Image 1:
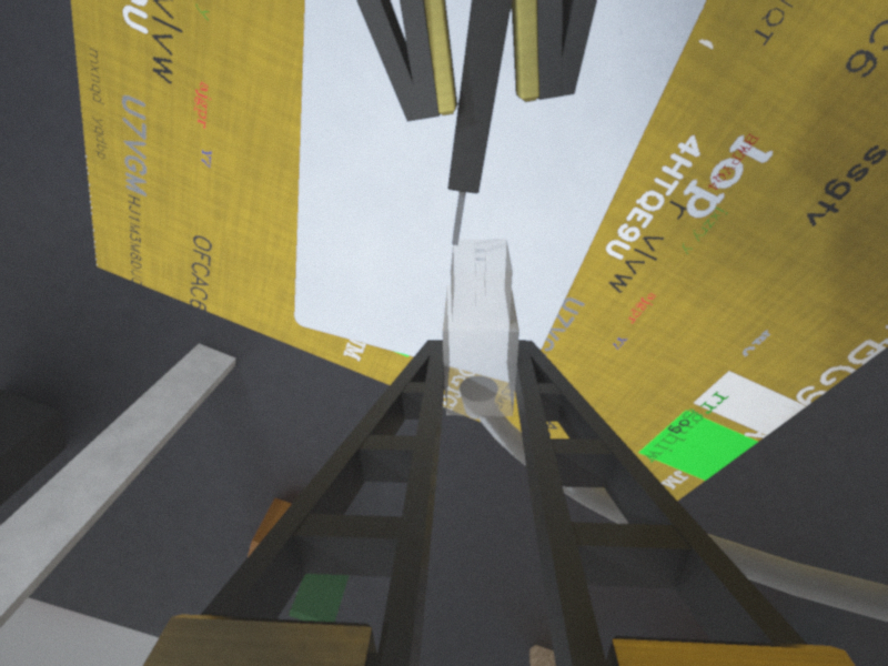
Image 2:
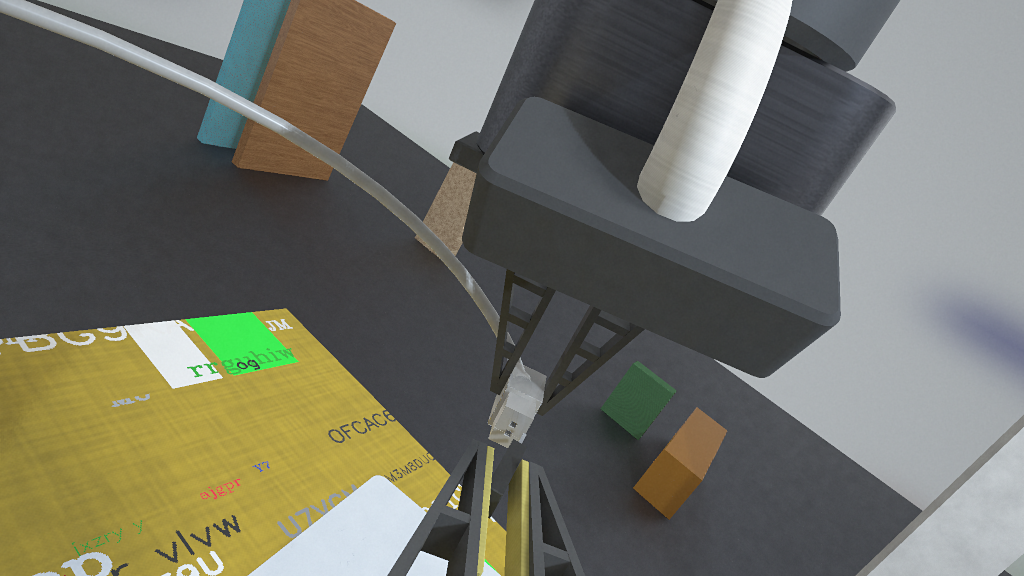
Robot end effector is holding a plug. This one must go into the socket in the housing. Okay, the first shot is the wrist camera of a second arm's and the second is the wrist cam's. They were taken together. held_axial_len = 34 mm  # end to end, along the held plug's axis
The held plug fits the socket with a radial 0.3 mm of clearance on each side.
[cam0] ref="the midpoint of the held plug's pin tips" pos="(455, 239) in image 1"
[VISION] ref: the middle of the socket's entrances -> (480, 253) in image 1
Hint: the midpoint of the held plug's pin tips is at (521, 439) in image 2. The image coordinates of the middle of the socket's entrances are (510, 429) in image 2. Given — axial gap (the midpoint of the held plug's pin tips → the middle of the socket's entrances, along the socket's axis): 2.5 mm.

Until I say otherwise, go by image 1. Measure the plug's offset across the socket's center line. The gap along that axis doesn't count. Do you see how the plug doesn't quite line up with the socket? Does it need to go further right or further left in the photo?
It needs to go further right.
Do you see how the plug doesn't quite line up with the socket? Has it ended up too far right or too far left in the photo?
It's ended up too far left.
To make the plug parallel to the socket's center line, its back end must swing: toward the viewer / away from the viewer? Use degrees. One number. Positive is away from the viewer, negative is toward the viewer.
+1.2
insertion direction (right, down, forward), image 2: [0.12, -0.28, 0.95]
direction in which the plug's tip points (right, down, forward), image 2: [0.26, -0.19, 0.95]
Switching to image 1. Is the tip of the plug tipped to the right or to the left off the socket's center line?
left
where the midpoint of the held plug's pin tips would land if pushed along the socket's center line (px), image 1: (455, 254)
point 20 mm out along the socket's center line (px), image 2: (501, 468)
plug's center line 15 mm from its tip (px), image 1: (470, 138)
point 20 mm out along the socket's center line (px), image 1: (482, 116)
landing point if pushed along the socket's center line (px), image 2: (522, 435)
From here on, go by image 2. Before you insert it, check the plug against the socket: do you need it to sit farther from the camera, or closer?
Closer
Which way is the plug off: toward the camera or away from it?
Away from the camera, 1 mm.
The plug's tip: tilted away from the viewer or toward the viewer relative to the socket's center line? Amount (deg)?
3.4° away
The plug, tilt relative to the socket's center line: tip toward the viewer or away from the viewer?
away
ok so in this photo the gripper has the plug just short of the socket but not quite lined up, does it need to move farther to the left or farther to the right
farther to the left
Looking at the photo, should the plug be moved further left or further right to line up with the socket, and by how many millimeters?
Further left, 4 mm
